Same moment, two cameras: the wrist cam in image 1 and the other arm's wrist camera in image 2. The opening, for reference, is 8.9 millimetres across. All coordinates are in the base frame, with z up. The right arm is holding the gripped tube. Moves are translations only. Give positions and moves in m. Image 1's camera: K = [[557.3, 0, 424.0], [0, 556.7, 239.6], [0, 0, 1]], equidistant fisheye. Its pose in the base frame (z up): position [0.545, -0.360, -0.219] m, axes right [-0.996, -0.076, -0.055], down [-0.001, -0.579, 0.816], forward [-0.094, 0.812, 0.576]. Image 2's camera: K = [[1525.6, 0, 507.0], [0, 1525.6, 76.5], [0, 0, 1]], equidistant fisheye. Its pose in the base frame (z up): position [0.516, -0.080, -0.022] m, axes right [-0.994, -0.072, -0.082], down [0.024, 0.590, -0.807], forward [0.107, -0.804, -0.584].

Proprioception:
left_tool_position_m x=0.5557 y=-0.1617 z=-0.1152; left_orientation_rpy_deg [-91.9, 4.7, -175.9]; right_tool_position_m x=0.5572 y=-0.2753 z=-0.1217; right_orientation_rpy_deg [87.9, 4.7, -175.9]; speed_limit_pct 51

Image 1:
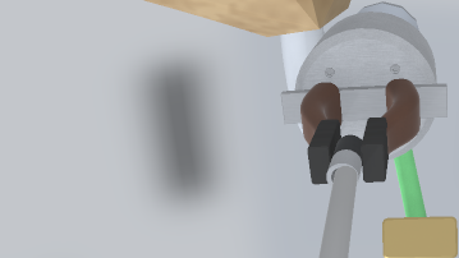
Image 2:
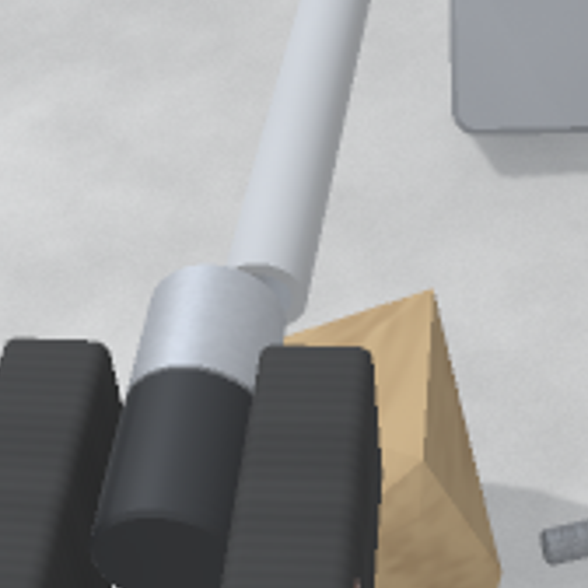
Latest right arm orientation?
[87.9, 4.7, -175.9]
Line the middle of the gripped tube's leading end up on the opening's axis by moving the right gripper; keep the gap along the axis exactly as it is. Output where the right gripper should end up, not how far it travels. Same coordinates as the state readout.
x=0.5595 y=-0.2753 z=-0.1168
